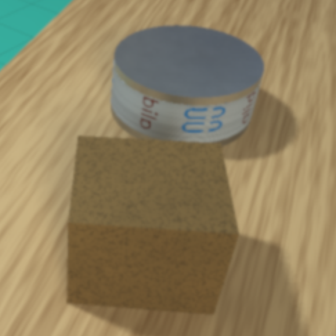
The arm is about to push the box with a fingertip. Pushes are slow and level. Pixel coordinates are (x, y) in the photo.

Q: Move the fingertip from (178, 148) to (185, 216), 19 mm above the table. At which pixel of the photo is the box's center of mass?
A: (144, 222)

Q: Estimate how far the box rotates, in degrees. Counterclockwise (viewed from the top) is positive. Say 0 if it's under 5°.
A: -31
